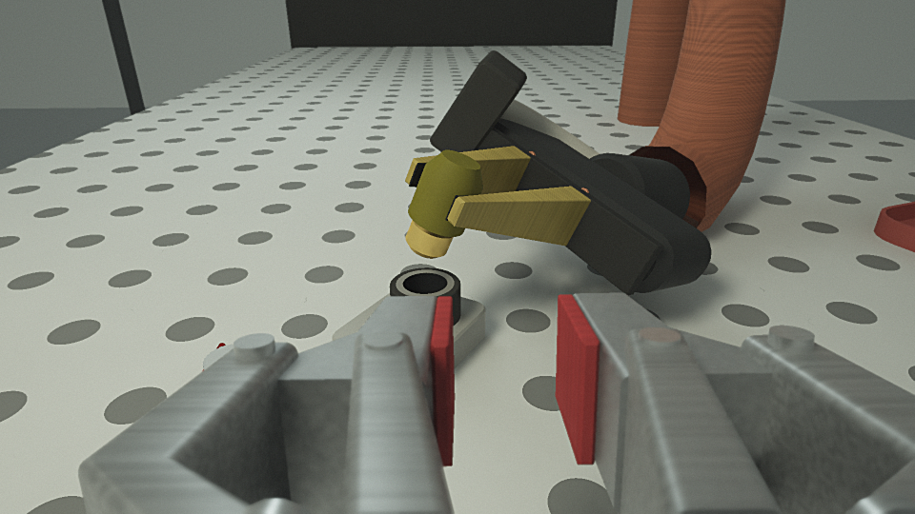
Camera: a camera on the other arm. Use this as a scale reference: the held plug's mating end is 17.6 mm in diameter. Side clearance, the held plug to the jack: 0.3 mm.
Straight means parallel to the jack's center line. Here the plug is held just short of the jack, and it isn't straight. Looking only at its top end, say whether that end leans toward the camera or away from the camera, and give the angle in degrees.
Toward the camera, 4°
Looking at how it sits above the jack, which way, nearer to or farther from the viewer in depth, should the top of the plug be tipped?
Away from the viewer
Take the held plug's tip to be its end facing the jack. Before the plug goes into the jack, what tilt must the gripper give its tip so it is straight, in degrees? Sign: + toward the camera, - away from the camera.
+4°
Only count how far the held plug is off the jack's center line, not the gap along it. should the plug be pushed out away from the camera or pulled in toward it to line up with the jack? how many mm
pulled in toward the camera, 3.7 mm
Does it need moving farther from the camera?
No.
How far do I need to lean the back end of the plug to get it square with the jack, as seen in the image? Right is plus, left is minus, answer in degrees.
-21°
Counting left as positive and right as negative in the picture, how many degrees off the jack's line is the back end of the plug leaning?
-21°
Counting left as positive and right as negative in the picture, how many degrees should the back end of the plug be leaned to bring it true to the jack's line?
21°
